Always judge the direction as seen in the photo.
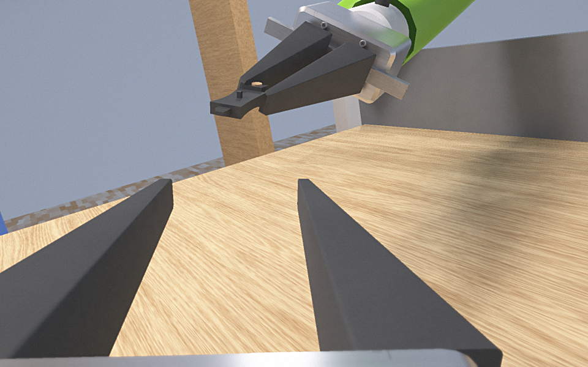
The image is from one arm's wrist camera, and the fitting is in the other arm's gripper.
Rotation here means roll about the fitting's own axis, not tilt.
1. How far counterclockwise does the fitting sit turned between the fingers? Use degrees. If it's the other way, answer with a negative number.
17

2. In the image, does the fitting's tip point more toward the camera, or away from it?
Toward
